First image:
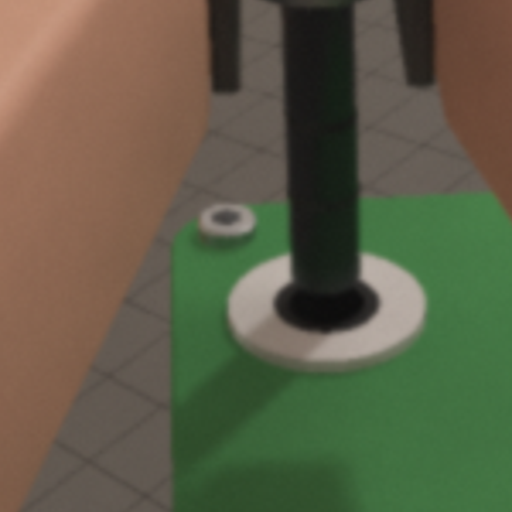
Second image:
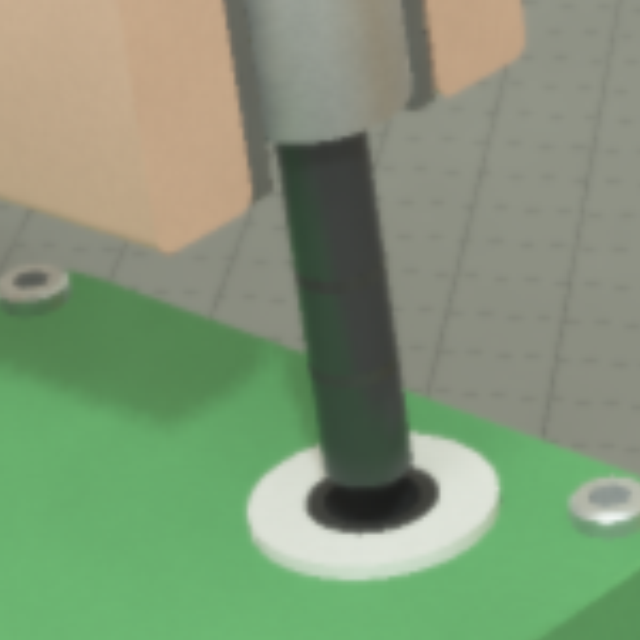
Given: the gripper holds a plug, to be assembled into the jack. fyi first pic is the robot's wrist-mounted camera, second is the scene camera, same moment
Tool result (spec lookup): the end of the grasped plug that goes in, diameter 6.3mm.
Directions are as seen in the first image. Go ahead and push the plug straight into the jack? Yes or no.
Yes. It's lined up and straight, so slide it straight in.
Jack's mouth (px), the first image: (326, 303)
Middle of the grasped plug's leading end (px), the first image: (326, 283)
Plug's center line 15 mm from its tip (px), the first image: (321, 132)
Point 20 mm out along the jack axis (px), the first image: (320, 102)
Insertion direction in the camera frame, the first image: [0.04, 0.95, 0.31]
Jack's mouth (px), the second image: (372, 498)
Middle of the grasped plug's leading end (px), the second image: (369, 474)
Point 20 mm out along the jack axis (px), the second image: (336, 251)
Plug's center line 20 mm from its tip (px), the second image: (334, 226)
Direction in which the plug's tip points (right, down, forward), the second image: [0.19, 0.88, 0.44]
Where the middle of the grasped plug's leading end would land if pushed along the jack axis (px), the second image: (373, 498)
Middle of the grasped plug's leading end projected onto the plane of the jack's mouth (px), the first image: (326, 302)
